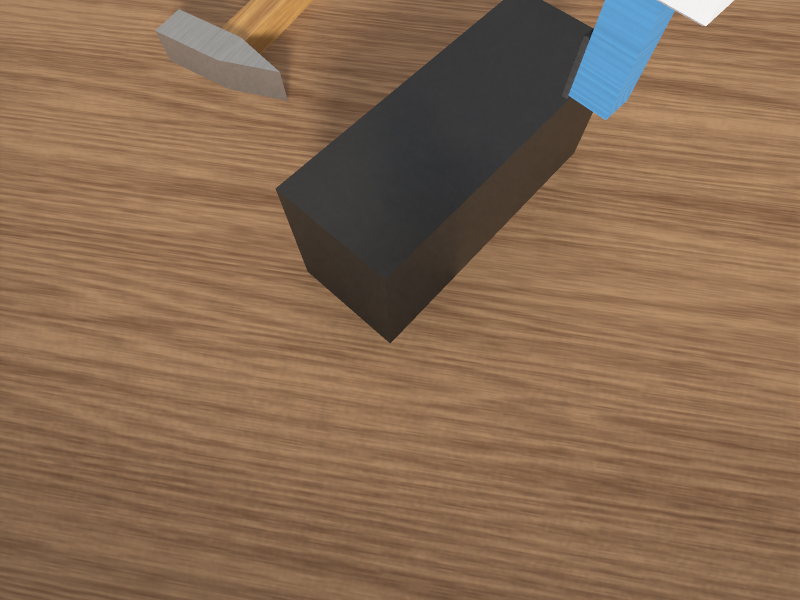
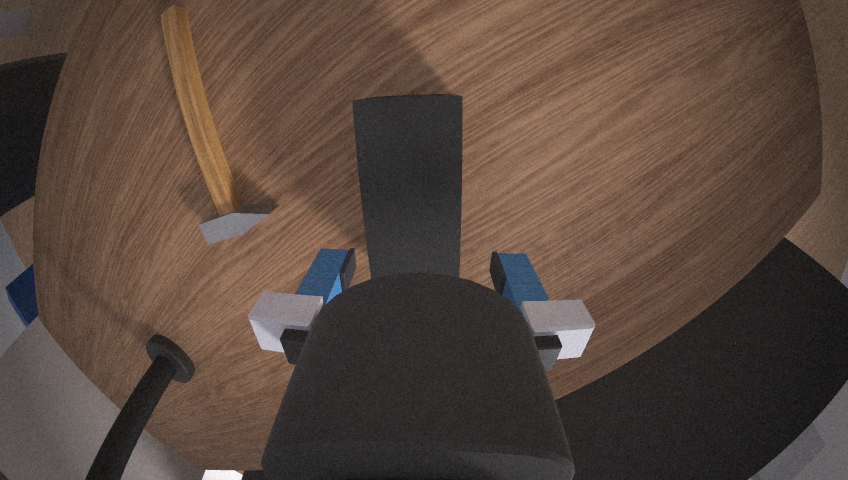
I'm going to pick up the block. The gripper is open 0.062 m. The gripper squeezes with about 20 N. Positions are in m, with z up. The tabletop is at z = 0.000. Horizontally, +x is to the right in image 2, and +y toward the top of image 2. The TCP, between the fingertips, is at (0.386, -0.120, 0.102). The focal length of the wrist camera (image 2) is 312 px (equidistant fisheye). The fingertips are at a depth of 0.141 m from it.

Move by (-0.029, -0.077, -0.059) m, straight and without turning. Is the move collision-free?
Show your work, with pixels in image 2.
Path of the gripper's tip: (423, 259) to (385, 306)
Height above the table: 0.102 m to 0.044 m
After 0.062 m, a finger hits the block at (445, 289).
Answer: No.

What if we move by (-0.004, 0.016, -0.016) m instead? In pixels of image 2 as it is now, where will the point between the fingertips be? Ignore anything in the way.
(414, 212)

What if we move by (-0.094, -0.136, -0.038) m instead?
(313, 370)

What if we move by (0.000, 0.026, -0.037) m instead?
(423, 180)

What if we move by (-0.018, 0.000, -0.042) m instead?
(392, 221)
